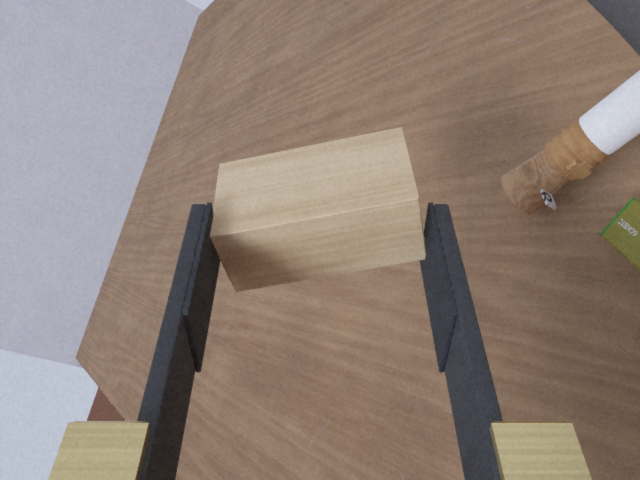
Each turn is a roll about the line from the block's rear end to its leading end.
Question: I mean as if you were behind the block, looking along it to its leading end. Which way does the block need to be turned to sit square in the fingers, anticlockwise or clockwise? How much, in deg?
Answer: 12.2° clockwise
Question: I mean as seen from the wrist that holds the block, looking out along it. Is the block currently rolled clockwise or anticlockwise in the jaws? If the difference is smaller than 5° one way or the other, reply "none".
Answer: Anticlockwise
